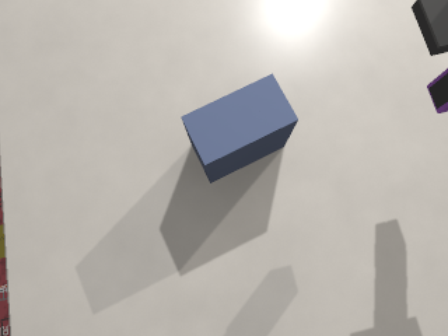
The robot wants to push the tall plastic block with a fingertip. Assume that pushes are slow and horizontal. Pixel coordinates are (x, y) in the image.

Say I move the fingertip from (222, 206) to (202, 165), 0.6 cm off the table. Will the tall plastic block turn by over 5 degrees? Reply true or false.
true
